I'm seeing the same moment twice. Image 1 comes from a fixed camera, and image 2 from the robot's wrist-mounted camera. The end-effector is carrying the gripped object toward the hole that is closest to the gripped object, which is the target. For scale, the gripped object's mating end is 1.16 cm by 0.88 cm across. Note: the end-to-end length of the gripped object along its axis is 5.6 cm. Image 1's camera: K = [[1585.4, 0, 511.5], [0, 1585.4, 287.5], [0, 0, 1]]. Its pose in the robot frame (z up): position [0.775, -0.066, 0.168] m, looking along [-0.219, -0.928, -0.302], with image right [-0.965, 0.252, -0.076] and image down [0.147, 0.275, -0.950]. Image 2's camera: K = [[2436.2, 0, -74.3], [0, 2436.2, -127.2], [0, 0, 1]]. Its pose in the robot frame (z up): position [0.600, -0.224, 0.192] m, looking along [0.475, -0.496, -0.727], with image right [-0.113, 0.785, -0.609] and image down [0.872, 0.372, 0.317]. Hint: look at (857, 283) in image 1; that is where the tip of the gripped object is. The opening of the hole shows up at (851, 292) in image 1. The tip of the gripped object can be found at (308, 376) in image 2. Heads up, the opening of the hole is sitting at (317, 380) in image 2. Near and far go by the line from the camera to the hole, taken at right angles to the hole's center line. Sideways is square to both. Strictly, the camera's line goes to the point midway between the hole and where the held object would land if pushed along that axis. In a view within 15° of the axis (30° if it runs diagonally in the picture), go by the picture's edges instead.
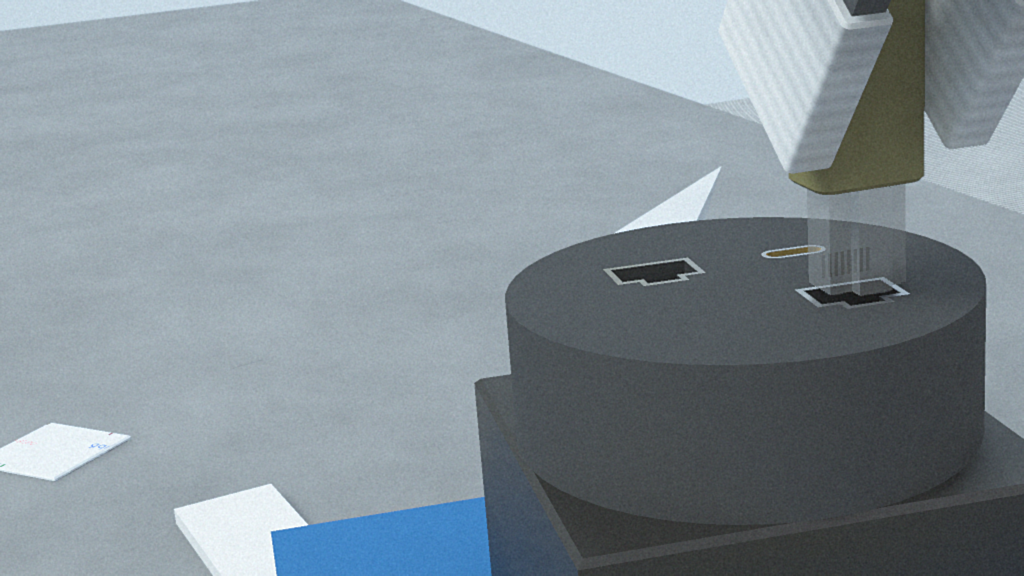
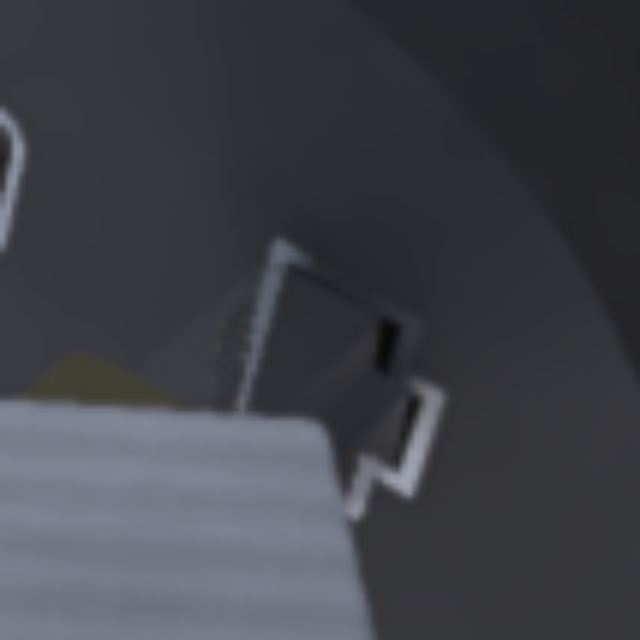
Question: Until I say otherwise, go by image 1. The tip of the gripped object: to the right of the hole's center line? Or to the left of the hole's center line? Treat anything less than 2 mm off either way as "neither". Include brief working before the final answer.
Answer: Tip at (857, 283), hole at (851, 292)
Gap along the axis ≈ 1.1 mm
Pushed straight in, it lands at (857, 291)
Its miss has a component of 5.4 px to the right
Scale that way ≈ 7.25 px/mm
Offset = 5.4 / 7.25 = 0.7 mm
=> neither

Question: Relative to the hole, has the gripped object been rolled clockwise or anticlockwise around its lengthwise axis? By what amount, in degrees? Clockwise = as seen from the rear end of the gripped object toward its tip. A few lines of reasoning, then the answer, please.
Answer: Across its tip, its midline runs from (819, 290) to (893, 277)
Matched to the hole, that would run from (818, 289) to (895, 278)
So it's rolled about 4° anticlockwise
=> 4 degrees anticlockwise

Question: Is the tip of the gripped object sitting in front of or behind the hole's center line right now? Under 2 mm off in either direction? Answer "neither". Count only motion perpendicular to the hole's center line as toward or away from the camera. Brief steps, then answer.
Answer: Image 1: tip at (857, 283), hole at (851, 292)
Image 2: tip at (308, 376), hole at (317, 380)
Let g be the gap along the axis, d the offset away from image 1's camera, and s the offset to the right in image 1
s ≈ 0.7 mm
In image 1 it looks 1.2 mm out along the axis: 0.95 g + 0.31 d = 1.2
In image 2 it looks -0.5 mm across the axis (down is positive): -1.0 d + 0.03 s = -0.5
Solving: g = 1.1 mm, d = 0.5 mm
=> neither
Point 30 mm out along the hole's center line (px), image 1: (849, 81)
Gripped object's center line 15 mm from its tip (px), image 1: (855, 180)
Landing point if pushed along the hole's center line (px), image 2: (319, 366)

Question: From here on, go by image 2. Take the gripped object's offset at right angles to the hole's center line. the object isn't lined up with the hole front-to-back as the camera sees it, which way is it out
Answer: forward, toward the camera

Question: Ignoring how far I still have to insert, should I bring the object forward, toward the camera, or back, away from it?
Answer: I should bring it back.

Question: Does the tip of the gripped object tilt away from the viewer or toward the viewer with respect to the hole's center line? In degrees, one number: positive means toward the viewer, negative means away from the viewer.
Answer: 0
